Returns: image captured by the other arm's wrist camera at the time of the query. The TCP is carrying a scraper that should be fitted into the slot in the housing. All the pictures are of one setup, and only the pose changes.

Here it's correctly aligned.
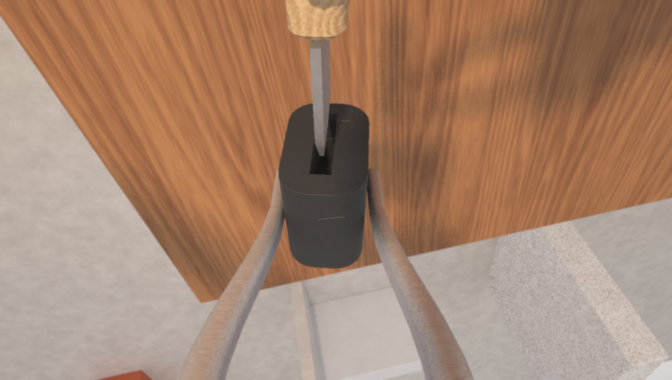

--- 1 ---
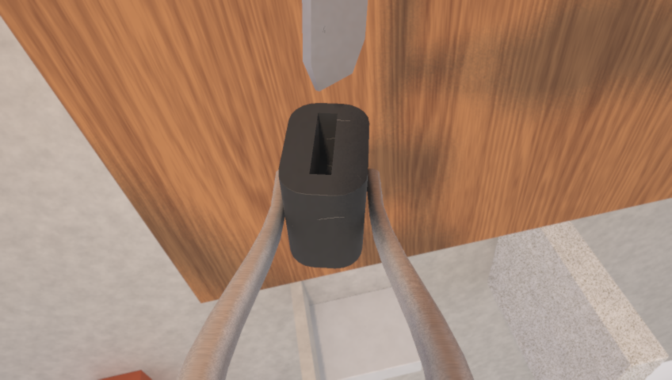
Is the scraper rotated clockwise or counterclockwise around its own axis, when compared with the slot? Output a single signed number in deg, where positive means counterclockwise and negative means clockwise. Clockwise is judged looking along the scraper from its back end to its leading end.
-33
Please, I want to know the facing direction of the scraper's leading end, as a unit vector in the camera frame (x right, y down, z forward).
[-0.03, 0.78, 0.63]

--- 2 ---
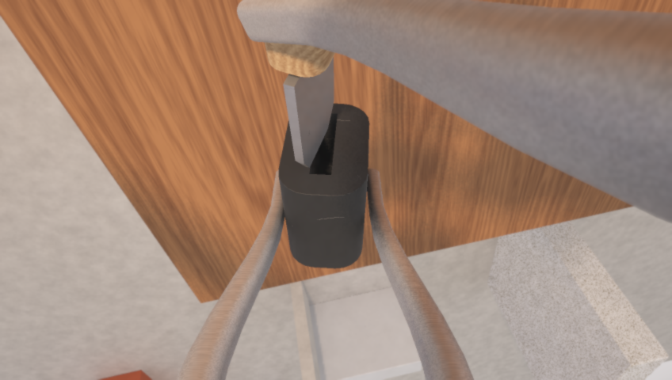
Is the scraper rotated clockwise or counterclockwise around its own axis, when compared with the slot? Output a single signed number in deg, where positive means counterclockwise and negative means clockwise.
-16
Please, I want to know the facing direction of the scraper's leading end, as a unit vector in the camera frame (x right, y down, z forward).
[0.01, 0.49, 0.87]

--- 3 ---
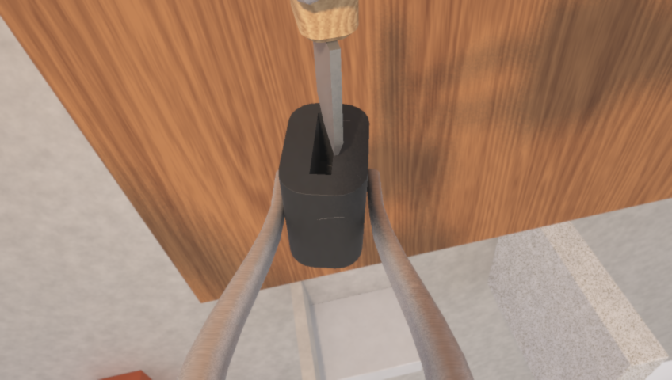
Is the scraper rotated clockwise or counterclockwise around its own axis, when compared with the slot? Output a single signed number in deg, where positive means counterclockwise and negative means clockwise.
17
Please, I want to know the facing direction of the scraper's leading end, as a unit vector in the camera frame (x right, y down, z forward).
[0.04, 0.62, 0.78]

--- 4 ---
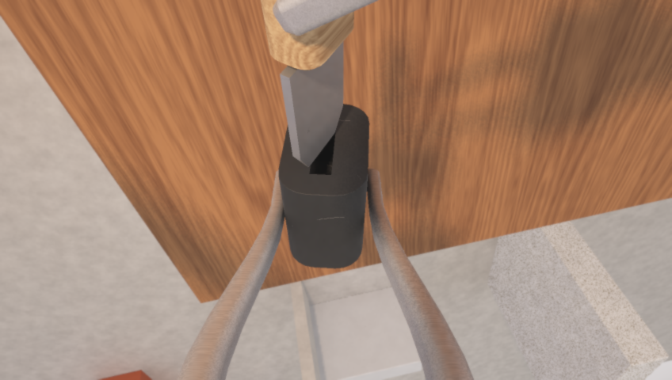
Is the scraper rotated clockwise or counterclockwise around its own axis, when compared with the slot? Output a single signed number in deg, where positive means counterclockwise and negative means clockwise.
-27
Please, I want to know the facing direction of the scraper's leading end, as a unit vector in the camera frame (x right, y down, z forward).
[0.02, 0.54, 0.84]

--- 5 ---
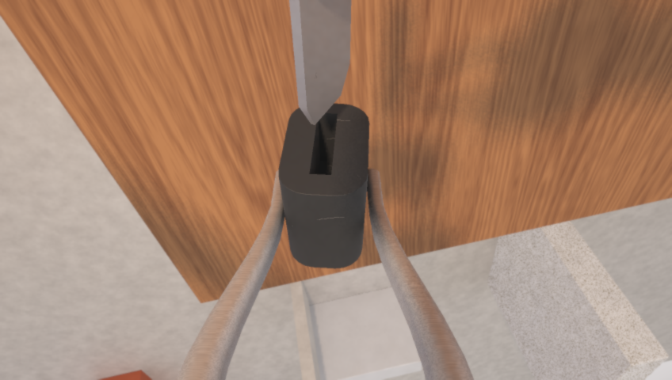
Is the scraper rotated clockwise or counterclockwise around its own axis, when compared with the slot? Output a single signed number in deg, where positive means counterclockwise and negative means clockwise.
-25
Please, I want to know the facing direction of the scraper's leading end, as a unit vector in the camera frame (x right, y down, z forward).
[0.01, 0.64, 0.77]

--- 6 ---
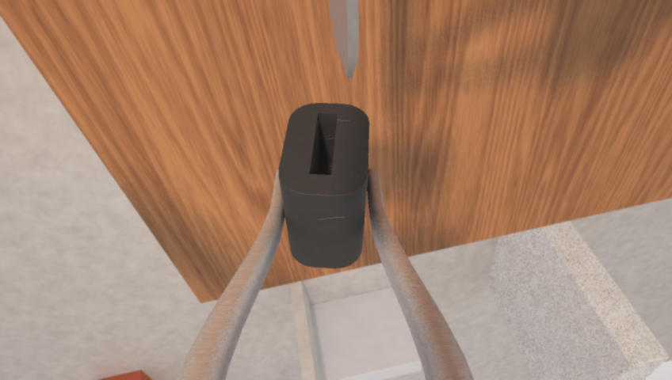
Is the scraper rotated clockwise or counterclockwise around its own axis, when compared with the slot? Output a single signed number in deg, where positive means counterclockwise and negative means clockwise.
15
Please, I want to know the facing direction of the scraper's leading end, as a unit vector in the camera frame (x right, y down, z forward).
[0.05, 0.65, 0.76]

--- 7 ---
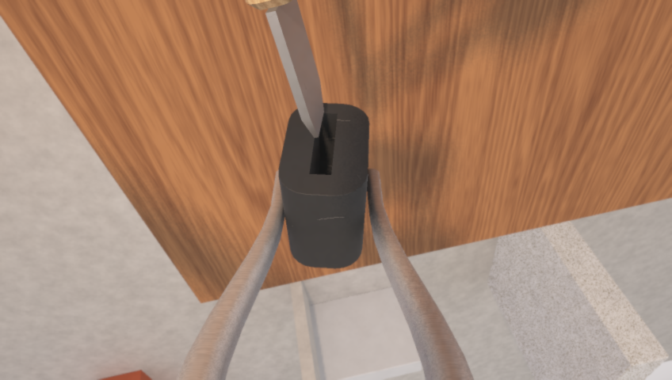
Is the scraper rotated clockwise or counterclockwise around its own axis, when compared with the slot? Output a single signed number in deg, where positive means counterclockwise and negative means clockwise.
0
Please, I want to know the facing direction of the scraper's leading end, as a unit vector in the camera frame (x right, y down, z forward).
[0.25, 0.75, 0.61]
